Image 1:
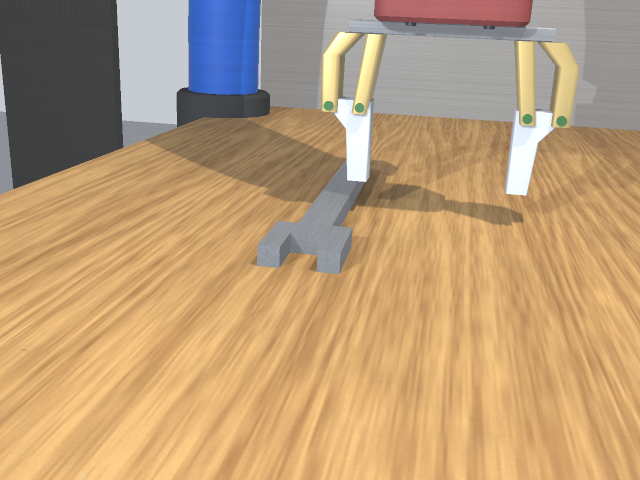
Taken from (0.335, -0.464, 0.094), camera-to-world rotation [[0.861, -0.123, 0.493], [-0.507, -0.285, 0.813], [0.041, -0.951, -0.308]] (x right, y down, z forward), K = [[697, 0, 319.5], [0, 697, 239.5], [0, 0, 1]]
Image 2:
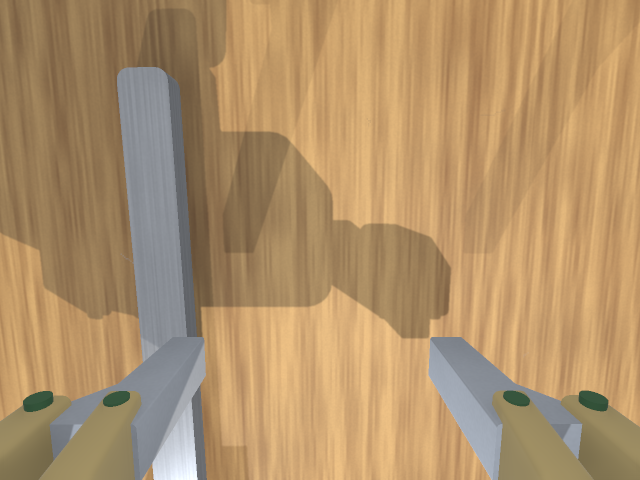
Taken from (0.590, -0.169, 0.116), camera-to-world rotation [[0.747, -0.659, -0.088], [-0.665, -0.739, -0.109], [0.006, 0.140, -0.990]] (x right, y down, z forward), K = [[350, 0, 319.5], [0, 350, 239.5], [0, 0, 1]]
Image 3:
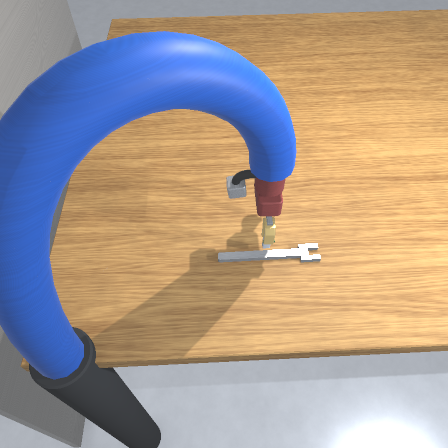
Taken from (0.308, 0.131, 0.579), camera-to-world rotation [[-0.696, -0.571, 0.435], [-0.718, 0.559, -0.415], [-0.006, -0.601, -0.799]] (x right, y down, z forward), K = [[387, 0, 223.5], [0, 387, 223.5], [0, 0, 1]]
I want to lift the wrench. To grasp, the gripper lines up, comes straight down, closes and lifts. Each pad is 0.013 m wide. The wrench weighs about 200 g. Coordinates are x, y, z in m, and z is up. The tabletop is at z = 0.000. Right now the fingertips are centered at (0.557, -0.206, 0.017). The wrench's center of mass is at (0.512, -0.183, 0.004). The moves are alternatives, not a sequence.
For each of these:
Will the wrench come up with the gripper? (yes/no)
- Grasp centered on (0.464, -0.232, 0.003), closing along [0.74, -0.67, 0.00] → yes
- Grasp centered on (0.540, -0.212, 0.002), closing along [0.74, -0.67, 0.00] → no
